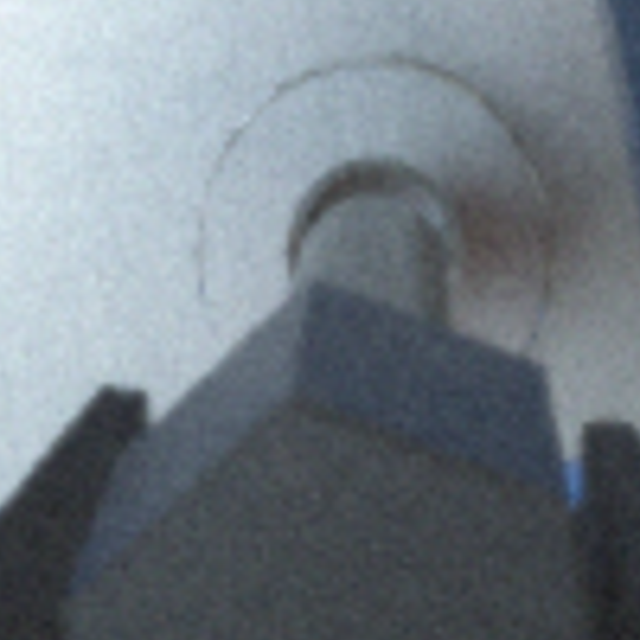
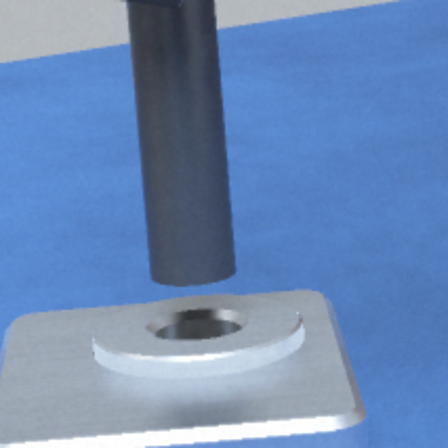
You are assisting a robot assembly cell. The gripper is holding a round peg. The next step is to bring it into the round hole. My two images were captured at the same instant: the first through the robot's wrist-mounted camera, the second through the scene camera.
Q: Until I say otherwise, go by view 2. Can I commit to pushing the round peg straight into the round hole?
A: Yes. It's lined up and straight, so push it straight in.
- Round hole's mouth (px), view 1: (374, 251)
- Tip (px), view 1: (372, 277)
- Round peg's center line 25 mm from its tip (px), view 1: (365, 396)
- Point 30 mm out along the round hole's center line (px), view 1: (366, 385)
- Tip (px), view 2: (193, 273)
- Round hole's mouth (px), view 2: (197, 324)
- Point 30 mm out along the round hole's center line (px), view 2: (178, 99)
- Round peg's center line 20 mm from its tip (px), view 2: (180, 123)
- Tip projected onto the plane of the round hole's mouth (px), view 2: (197, 324)
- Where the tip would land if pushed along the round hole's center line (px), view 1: (374, 251)
